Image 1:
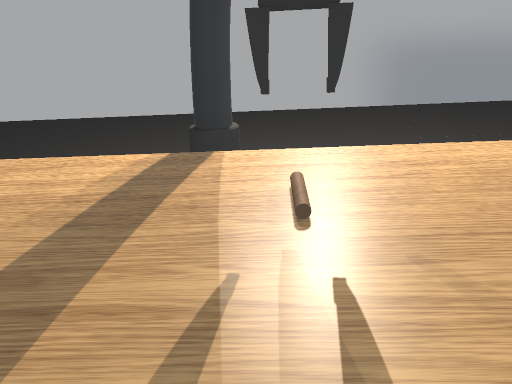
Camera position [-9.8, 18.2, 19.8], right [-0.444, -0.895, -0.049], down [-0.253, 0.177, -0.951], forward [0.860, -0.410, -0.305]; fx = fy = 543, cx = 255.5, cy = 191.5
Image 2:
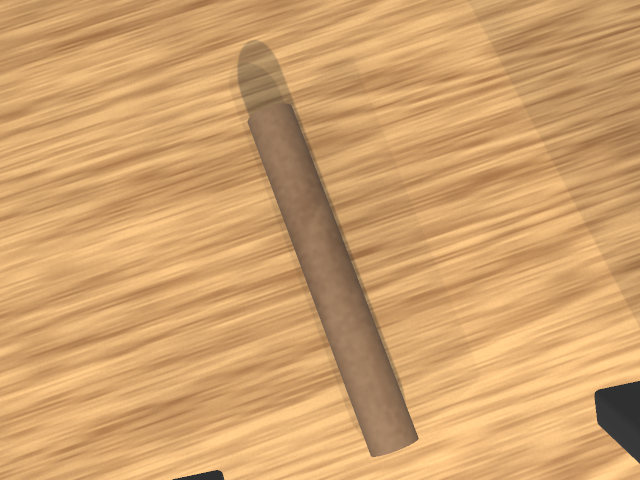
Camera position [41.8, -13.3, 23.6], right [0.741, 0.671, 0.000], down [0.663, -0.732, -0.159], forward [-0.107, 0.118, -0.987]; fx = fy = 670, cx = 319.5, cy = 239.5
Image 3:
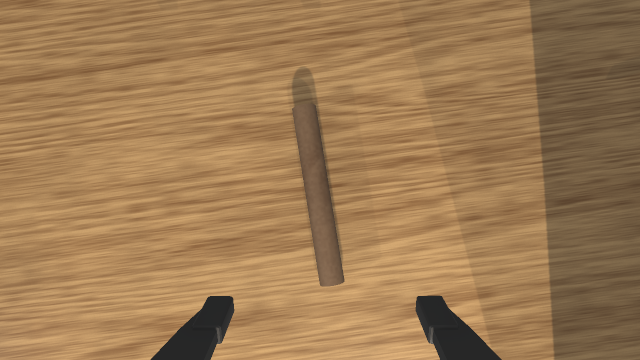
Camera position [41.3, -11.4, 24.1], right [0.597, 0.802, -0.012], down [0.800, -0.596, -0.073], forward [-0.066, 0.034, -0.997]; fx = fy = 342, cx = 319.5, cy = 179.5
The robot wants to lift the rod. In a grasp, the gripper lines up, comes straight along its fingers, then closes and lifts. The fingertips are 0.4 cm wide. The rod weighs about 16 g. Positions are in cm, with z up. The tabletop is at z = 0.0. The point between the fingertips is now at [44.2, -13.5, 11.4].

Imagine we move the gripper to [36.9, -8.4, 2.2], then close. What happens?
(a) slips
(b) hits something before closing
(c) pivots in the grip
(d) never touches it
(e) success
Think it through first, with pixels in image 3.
Open fingertips: [269, 124] and [370, 123]
Their height above the table: 2.2 cm
Way in: clear.
Between the pads: nothing. They close 0.5 cm short of it.
Answer: d

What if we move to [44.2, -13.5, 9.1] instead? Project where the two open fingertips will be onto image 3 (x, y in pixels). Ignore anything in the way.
[248, 288] and [401, 288]
